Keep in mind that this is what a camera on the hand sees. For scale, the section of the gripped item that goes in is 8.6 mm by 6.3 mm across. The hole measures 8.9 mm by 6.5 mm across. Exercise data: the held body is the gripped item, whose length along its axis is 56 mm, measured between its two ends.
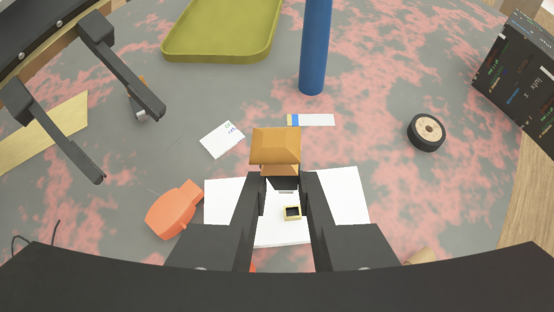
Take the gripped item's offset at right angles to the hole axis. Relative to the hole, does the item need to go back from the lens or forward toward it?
Forward toward the lens, 3.8 mm.
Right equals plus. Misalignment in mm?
-4.4 mm
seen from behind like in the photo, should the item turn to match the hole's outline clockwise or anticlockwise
anticlockwise
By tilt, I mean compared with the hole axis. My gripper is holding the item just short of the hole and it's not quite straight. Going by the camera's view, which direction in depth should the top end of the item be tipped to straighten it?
Away from the camera
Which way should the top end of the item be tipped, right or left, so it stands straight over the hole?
It should be tipped right.
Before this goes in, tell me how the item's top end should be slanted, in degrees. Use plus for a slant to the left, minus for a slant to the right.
-6°
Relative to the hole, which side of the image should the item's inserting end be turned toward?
Left
